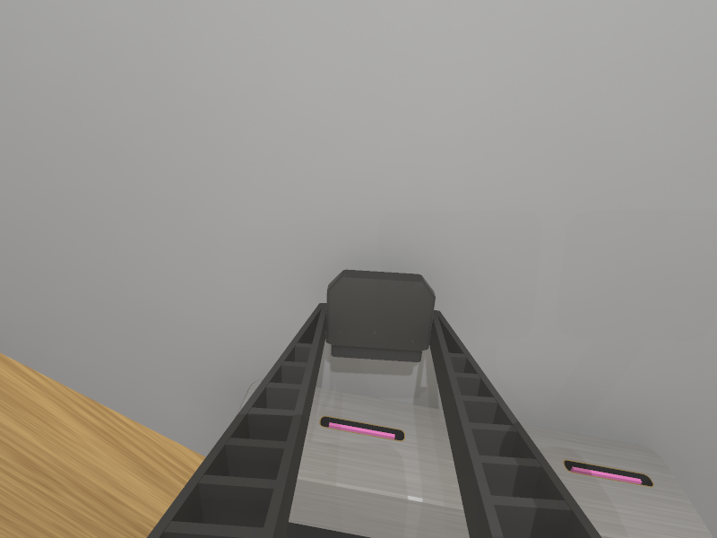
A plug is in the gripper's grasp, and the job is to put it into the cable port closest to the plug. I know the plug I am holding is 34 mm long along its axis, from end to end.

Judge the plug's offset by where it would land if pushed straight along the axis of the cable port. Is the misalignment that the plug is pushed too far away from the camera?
Yes
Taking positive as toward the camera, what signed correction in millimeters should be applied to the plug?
+4.5 mm
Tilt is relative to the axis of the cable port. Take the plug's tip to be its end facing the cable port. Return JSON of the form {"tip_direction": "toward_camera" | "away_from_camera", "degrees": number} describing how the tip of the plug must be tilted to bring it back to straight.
{"tip_direction": "away_from_camera", "degrees": 4.6}
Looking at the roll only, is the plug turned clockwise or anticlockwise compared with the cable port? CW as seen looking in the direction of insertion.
anticlockwise
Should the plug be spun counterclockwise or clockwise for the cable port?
Clockwise
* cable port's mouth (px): [362, 428]
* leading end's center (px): [375, 356]
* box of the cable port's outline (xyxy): [321, 416, 404, 440]
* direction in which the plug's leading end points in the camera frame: [-0.05, 0.92, 0.38]
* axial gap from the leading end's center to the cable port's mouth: 35.0 mm
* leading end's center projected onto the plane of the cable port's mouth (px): [362, 419]
